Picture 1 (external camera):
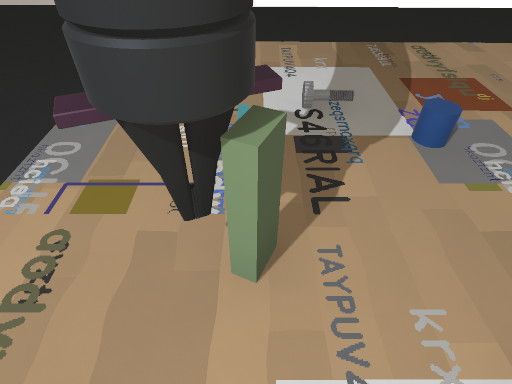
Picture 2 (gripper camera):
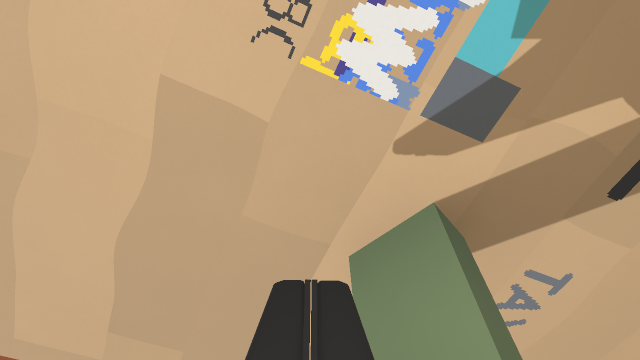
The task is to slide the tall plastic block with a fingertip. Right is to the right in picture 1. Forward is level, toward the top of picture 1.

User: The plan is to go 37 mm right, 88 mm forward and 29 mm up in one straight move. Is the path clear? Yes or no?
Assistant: Yes
